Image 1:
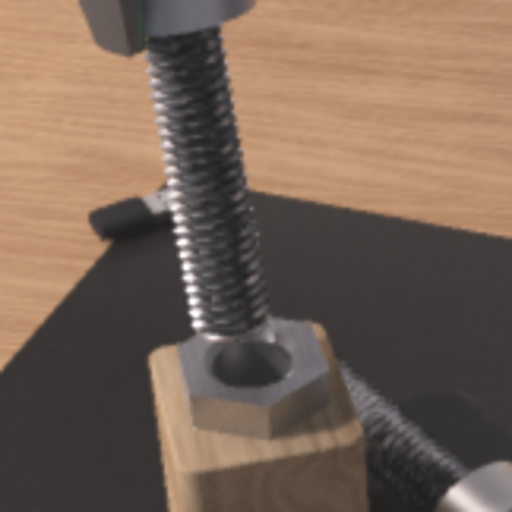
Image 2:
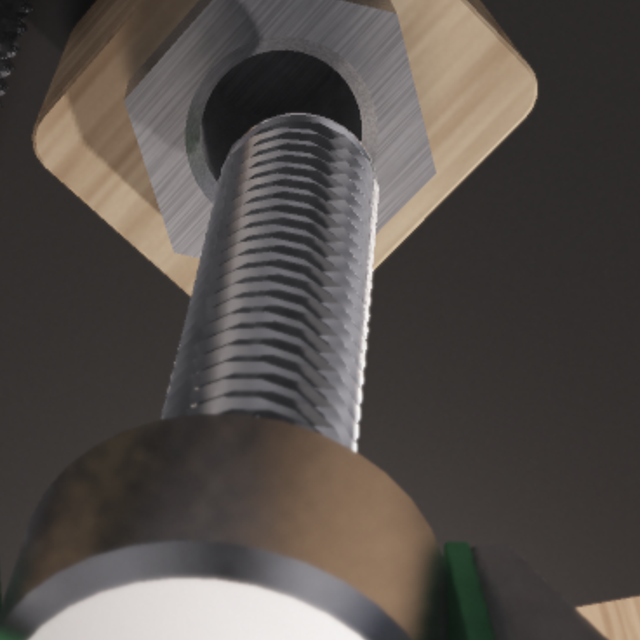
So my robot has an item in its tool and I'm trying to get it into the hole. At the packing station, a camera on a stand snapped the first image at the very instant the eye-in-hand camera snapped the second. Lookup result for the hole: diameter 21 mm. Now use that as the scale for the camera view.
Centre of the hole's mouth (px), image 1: (251, 358)
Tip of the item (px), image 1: (233, 325)
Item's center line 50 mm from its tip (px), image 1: (200, 141)
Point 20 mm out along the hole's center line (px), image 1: (246, 295)
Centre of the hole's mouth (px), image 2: (281, 137)
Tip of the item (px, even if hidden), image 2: (300, 185)
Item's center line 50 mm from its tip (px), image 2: (264, 399)
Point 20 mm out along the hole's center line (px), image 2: (286, 177)
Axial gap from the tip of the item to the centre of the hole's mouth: 10.4 mm
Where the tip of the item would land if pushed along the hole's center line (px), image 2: (296, 163)
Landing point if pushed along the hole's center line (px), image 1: (236, 358)
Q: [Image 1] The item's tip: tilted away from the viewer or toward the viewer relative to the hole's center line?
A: Toward
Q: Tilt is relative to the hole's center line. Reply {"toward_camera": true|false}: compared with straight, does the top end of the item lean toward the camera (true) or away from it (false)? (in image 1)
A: {"toward_camera": false}
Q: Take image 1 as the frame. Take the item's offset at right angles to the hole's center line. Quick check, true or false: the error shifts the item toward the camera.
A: False
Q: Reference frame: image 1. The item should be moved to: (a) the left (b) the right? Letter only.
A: b
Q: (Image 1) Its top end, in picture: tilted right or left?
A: left
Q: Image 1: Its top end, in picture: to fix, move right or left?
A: right
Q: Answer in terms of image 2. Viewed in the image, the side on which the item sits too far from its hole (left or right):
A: Right
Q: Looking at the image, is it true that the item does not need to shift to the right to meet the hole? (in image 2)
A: Yes
